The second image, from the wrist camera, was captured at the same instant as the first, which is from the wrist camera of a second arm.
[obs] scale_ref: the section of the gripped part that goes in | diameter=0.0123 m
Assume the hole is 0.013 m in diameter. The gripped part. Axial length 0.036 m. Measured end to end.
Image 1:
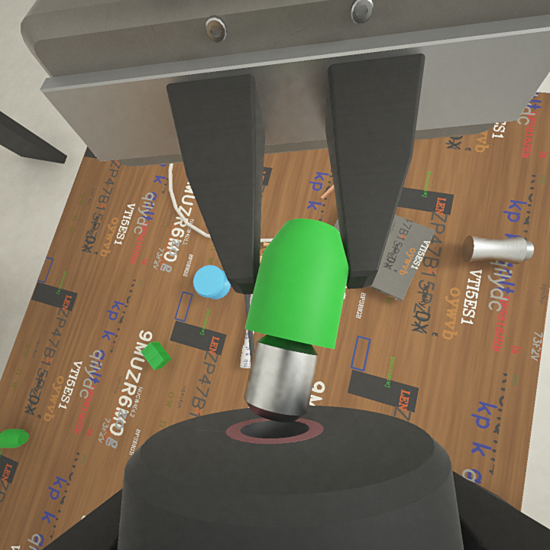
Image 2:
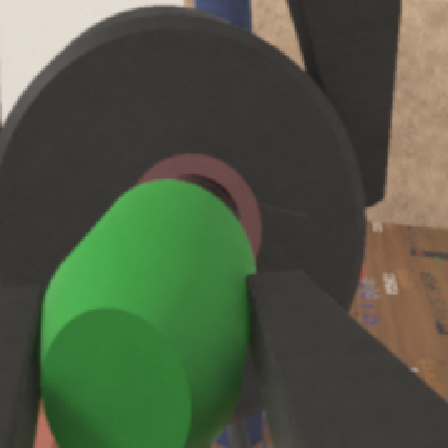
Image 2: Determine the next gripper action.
Swing the gripped part's tail end 14 degrees right and 4 degrees away from the camera, pivoting on its tip. Move the gripped part 1.5 mm away from the camera. Then push it straight in.
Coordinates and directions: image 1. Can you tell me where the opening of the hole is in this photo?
(275, 428)
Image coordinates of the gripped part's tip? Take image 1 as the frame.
(273, 413)
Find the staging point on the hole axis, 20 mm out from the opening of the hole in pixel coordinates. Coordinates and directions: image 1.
(272, 321)
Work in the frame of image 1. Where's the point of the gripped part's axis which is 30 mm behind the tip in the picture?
(305, 260)
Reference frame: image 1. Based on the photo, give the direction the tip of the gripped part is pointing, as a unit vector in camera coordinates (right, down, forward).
[-0.21, 0.96, -0.17]
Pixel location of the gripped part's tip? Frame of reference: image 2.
(194, 223)
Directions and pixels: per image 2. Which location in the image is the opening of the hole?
(192, 227)
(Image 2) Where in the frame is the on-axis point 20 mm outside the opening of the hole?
(209, 303)
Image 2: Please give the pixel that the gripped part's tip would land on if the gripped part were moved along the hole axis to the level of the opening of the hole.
(192, 214)
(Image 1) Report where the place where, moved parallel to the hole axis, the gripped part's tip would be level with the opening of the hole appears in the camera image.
(273, 430)
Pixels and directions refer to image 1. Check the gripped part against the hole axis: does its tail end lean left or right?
right
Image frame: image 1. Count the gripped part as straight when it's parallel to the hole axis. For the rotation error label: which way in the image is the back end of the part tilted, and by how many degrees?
Right, 14°
